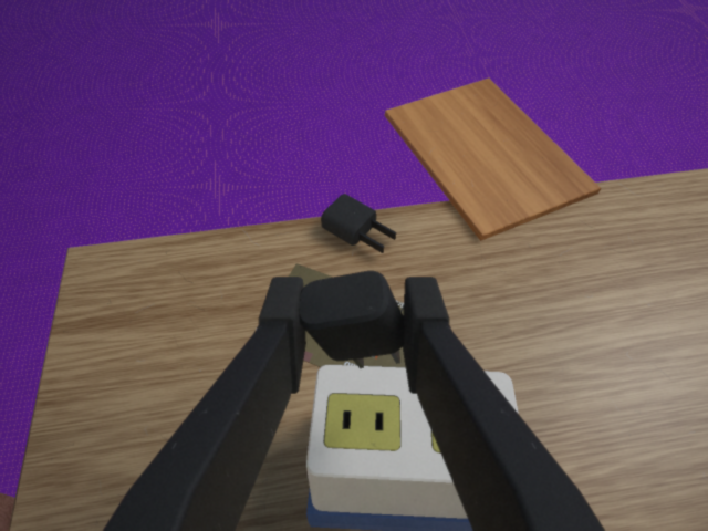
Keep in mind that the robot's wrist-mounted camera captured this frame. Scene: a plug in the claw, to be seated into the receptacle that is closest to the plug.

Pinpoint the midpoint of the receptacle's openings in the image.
[362, 420]

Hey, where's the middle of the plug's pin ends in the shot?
[379, 357]

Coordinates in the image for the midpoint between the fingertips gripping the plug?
[354, 312]

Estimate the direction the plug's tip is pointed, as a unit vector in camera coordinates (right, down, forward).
[0.28, 0.52, 0.81]

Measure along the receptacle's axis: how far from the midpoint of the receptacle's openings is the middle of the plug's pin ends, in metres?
0.0382 m

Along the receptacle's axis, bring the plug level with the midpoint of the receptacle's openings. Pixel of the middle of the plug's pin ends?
[376, 414]

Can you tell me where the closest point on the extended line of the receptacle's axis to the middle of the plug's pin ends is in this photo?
[364, 364]

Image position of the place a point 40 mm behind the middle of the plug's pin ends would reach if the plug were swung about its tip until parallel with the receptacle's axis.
[384, 275]

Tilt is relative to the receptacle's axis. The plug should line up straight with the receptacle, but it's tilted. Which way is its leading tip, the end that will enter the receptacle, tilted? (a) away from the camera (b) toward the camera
a

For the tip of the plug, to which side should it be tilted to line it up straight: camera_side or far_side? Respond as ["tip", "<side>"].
["tip", "camera_side"]

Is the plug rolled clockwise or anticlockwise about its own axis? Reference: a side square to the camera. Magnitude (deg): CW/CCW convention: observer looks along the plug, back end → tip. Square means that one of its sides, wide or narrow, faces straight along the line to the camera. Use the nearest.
clockwise, 27 degrees

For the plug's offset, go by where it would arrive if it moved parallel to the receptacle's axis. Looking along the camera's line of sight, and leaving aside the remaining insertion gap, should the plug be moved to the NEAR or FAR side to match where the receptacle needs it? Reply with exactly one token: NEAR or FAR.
NEAR

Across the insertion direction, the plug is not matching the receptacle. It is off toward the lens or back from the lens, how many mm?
Back from the lens, 3.0 mm.

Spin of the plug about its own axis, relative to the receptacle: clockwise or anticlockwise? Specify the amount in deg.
anticlockwise, 3 degrees

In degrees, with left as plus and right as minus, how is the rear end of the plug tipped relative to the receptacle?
+16°

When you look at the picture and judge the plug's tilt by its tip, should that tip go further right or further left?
The tip should go further left.

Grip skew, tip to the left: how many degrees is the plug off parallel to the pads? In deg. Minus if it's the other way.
-16
